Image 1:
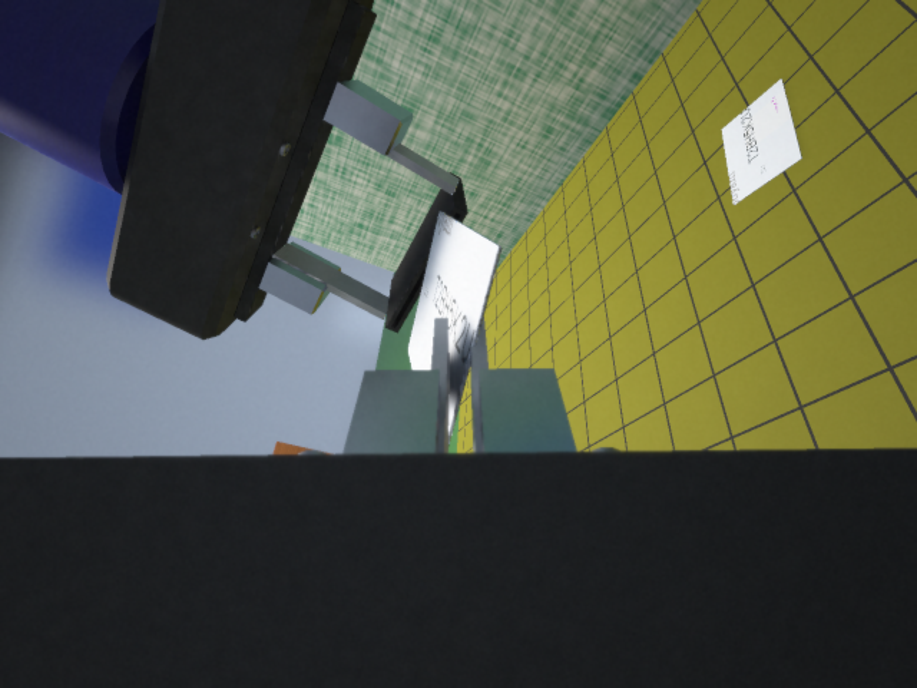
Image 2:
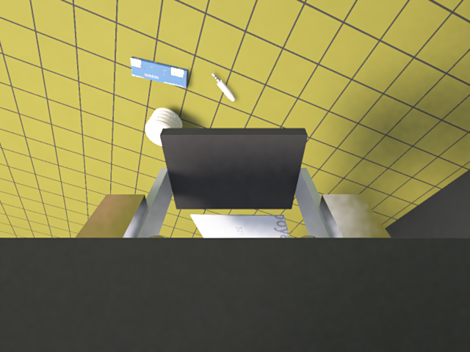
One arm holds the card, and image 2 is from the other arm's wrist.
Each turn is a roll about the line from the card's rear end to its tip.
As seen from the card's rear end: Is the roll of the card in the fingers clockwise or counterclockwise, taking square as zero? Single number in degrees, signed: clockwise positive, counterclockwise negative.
14.8

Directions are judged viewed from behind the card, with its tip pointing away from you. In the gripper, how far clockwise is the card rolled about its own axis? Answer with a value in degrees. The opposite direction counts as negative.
14.8

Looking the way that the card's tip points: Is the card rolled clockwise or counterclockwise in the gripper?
clockwise

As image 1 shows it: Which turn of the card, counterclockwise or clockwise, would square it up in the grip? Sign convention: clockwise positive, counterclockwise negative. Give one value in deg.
-14.8
